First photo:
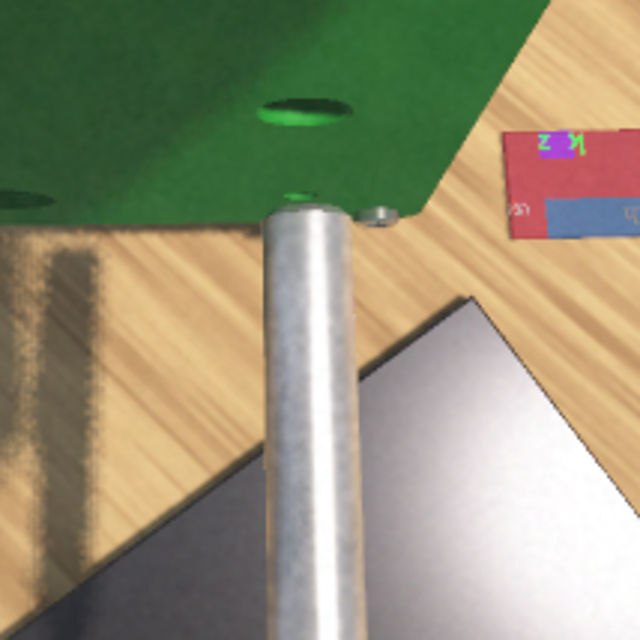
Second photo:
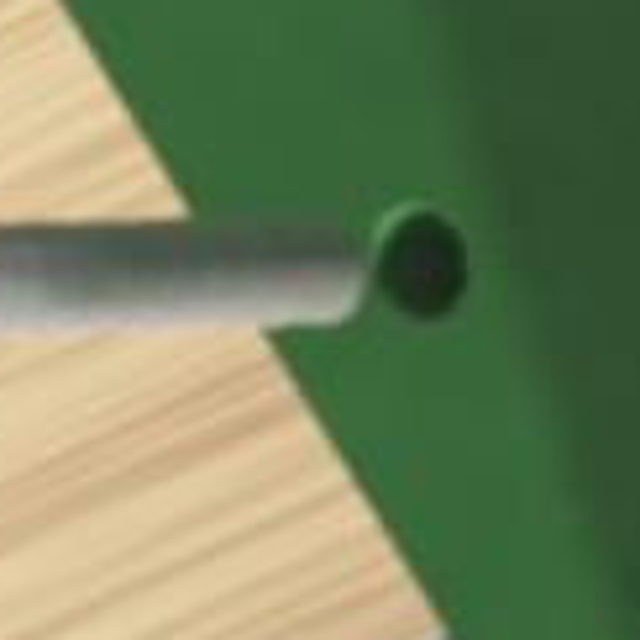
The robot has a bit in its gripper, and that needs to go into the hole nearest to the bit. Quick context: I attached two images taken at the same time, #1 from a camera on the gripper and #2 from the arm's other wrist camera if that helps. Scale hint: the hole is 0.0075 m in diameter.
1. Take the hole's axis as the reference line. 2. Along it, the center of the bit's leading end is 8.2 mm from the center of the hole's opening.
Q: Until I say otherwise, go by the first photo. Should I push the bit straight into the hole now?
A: Yes. It's lined up and straight, so guide it straight in.
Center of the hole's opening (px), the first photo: (304, 112)
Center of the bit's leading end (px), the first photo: (306, 211)
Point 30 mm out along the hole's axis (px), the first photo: (313, 501)
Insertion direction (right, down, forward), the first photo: [-0.01, -0.96, 0.29]
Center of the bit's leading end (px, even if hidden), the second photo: (329, 267)
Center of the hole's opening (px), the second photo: (418, 263)
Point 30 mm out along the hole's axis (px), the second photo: (70, 273)
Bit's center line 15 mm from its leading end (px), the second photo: (153, 273)
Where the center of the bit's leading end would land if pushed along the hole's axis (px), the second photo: (420, 265)
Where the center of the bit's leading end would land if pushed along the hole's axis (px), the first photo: (304, 112)

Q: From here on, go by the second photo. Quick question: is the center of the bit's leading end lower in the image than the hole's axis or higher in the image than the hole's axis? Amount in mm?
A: Lower, 0.1 mm
